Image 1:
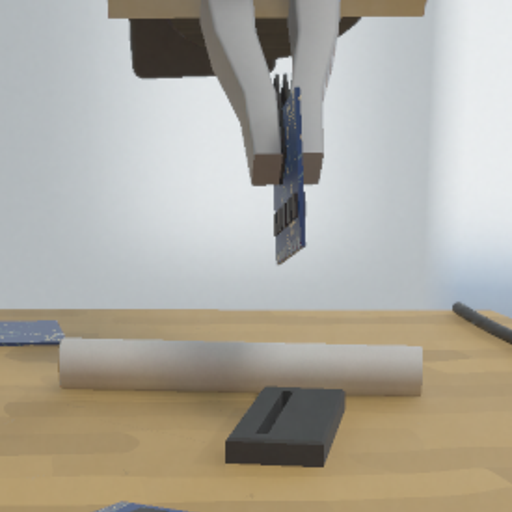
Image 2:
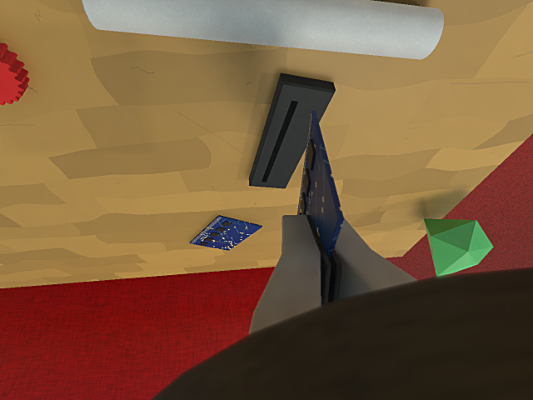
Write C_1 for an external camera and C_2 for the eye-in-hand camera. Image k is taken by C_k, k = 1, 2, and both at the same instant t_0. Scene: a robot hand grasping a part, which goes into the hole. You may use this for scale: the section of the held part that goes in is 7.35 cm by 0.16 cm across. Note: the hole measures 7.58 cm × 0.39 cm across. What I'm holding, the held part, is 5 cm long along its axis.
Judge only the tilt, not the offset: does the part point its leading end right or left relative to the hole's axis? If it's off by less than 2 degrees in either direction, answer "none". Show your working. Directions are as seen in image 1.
Leading end at [290, 256]
50 mm back along its center line: [284, 109]
If it were straight, that would be at [293, 106]
The difference has a component of 8.6 px left
At about 2.97 px/mm, that's 8.6 / 2.97 = 2.9 mm
Its back end leans asin(2.9 / 50) = 3° that way, so its leading end points right
So: right
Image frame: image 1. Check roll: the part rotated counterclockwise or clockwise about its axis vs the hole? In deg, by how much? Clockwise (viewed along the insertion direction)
counterclockwise, 13 degrees
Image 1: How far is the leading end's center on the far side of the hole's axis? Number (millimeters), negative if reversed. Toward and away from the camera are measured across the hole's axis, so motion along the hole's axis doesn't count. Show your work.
Image 1: leading end at [290, 256], hole at [275, 411]
Image 2: leading end at [303, 181], hole at [276, 148]
Let g be the gap along the axis, d the offset away from image 1's camera, and s the offset to the right in image 1
s ≈ 3.6 mm
In image 1 it looks 52.6 mm out along the axis: 0.98 g + 0.19 d = 52.6
In image 2 it looks 16.3 mm out along the axis: 0.75 g - 0.64 d + 0.15 s = 16.3
Solving: g = 47.6 mm, d = 31.2 mm
So: 31.2
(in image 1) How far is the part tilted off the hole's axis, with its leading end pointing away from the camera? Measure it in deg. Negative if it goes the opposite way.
-10
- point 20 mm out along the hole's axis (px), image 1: [277, 350]
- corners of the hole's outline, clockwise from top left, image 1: [282, 391], [293, 391], [268, 434], [255, 433]
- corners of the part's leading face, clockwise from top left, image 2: [310, 113], [314, 113], [298, 225], [295, 225]
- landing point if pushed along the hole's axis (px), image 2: [291, 110]
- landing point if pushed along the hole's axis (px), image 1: [287, 394]
